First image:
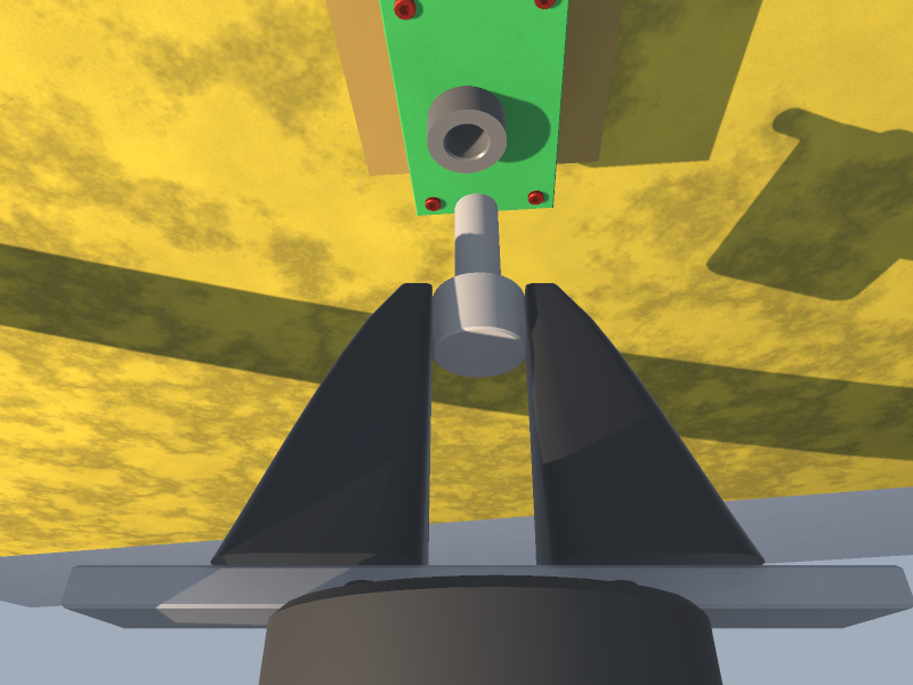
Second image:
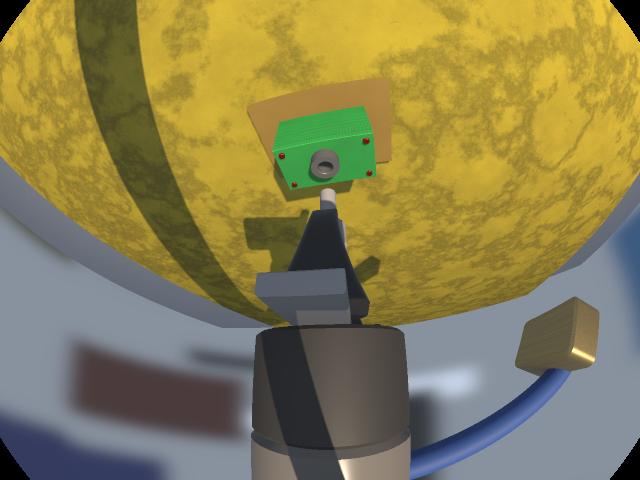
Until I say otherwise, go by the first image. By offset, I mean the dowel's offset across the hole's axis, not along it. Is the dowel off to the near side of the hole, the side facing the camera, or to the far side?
near
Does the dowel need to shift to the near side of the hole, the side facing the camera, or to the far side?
far
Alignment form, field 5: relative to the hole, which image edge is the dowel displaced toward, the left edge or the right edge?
Right edge
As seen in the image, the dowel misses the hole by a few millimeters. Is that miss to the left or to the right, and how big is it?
To the right, 1.7 mm
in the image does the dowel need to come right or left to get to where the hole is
left
